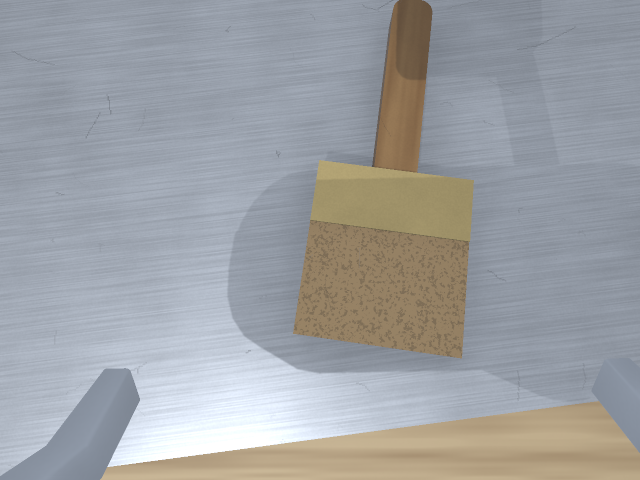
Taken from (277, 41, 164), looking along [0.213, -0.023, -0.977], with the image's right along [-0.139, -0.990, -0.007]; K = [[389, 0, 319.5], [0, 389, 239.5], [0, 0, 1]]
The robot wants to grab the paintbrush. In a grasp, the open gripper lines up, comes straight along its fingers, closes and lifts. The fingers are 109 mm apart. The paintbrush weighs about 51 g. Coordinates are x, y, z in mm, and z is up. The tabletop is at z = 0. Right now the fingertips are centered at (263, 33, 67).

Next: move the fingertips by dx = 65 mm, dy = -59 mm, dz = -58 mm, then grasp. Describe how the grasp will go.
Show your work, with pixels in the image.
Open fingertips: (334, 183) and (593, 178)
Their height above the table: 9 mm
Way in: a finger hits the paintbrush at (322, 204).
Answer: A finger hits the paintbrush on the way in.

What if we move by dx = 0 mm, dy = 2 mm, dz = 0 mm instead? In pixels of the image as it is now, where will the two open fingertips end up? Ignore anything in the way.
(126, 386) and (588, 377)

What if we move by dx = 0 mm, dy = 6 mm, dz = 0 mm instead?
(110, 389) and (572, 379)

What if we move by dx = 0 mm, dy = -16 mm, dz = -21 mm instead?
(224, 366) and (600, 358)
